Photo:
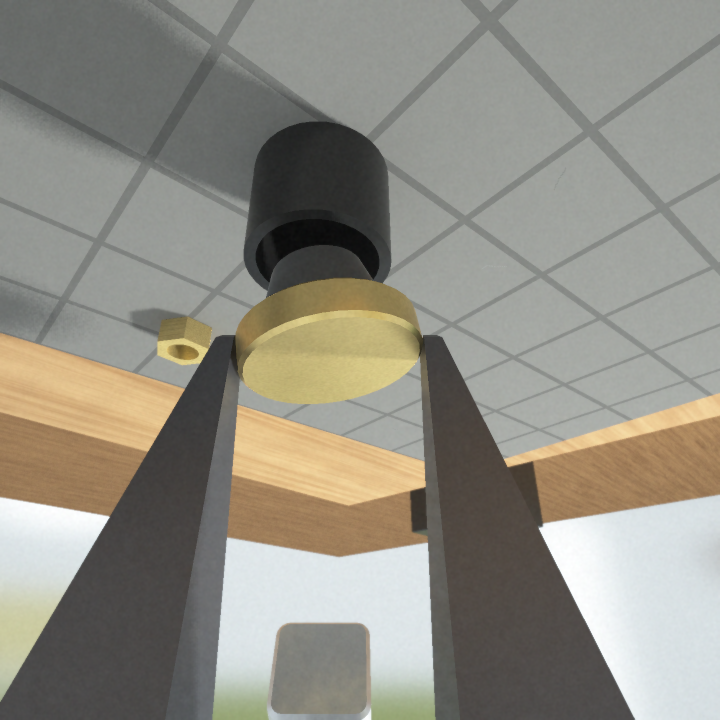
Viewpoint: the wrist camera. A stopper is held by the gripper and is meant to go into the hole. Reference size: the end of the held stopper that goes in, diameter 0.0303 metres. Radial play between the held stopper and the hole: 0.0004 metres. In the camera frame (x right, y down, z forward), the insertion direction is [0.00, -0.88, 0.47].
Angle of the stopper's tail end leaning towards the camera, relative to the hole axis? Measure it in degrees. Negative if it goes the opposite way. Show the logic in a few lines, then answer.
Leading end at x=317, y=275
20 mm back along its center line: x=329, y=344
If it were straight, that would be at x=314, y=344
The difference has a component of 0.5 px further from the camera
At about 2.23 px/mm, that's 0.5 / 2.23 = 0.2 mm
Its tail end leans asin(0.2 / 20) = 1° that way, so its leading end points nearer to the camera
Answer: -1
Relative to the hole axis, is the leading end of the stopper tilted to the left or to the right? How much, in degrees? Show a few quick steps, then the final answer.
Leading end at x=317, y=275
20 mm back along its center line: x=329, y=344
If it were straight, that would be at x=314, y=344
The difference has a component of 14.7 px to the right
At about 4.32 px/mm, that's 14.7 / 4.32 = 3.4 mm
Its tail end leans asin(3.4 / 20) = 10° that way, so its leading end points to the left
Answer: 10° left
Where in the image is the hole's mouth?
x=317, y=263
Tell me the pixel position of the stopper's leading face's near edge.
x=319, y=245
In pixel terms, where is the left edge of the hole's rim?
x=255, y=259
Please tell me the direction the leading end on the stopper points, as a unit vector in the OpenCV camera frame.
[-0.17, -0.88, 0.44]
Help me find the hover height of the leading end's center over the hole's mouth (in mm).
3.9
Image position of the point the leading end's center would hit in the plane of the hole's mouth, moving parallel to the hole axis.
x=318, y=263
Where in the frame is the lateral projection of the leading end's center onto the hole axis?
x=317, y=275
